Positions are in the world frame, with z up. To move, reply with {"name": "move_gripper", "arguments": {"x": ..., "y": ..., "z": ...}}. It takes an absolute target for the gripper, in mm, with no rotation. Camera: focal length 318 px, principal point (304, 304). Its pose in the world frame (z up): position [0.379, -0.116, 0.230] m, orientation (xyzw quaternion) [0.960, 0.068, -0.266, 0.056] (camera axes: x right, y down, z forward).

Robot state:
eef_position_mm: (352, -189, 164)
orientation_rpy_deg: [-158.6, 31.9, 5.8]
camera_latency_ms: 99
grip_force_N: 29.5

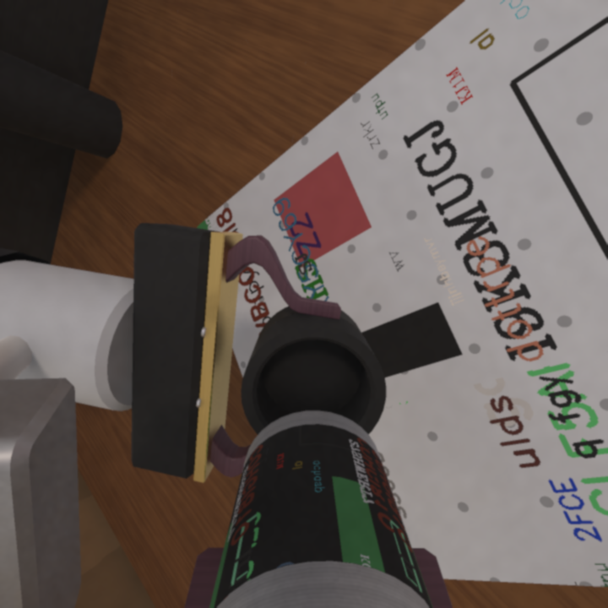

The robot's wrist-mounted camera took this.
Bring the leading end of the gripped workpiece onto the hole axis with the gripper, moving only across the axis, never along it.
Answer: {"name": "move_gripper", "arguments": {"x": 353, "y": -177, "z": 165}}
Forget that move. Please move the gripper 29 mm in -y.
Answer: {"name": "move_gripper", "arguments": {"x": 352, "y": -218, "z": 164}}
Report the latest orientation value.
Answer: [-158.6, 31.9, 5.8]
